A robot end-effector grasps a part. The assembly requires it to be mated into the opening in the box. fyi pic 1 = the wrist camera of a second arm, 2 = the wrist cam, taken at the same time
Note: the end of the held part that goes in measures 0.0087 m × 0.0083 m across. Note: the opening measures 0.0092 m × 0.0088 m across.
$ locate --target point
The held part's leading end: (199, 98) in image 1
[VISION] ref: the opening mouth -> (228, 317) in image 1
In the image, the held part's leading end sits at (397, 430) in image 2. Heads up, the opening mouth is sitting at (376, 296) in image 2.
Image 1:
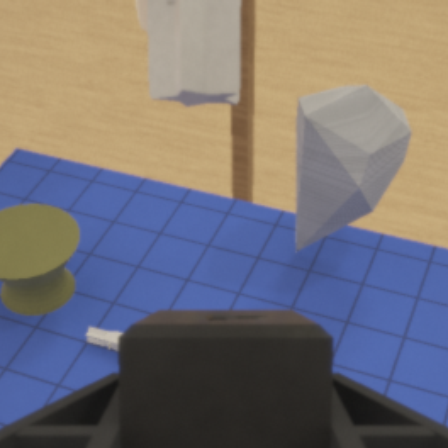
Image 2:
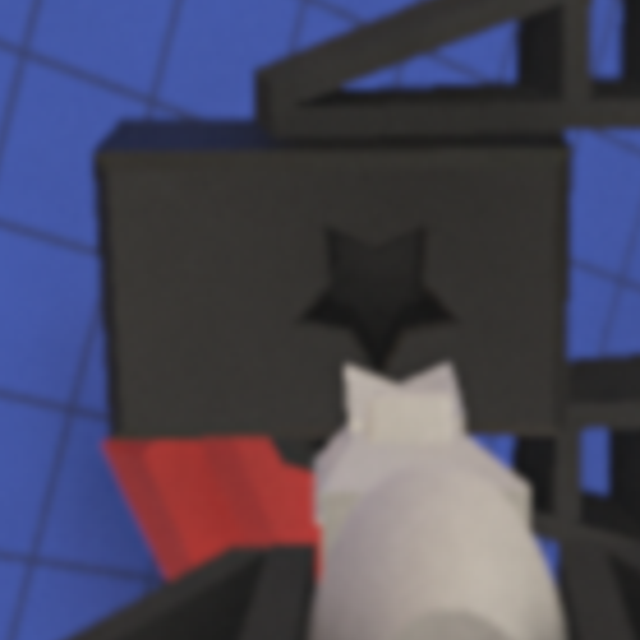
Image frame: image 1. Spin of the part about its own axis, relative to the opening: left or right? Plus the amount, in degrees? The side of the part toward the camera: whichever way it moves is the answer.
0°
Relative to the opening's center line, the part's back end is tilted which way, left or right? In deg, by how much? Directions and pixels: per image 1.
0°
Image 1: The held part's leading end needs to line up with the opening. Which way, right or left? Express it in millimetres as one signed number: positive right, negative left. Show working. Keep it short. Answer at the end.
Tip at (199, 98), opening at (228, 317)
Gap along the axis ≈ 20.0 mm
Pushed straight in, it lands at (200, 317)
Its miss has a component of 28.0 px left
Scale that way ≈ 10.31 px/mm
Offset = 28.0 / 10.31 = 2.7 mm
Final answer: 2.7
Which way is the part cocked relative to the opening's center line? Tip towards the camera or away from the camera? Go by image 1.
Away
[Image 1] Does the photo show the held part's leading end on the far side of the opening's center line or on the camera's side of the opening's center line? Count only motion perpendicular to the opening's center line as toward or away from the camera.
Camera's side
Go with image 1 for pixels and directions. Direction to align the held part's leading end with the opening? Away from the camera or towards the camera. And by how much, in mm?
Away, 1.1 mm
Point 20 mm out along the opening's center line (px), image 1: (228, 101)
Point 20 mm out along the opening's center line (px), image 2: (375, 380)
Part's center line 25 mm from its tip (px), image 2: (423, 600)
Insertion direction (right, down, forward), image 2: [-0.02, -0.35, 0.94]
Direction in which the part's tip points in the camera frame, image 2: [-0.06, -0.35, 0.93]
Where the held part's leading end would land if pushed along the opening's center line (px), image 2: (395, 340)
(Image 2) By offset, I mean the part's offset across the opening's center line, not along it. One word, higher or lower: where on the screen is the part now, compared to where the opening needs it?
lower
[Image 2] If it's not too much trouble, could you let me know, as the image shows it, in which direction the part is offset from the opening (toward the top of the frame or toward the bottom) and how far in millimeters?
Toward the bottom of the frame, 2.7 mm
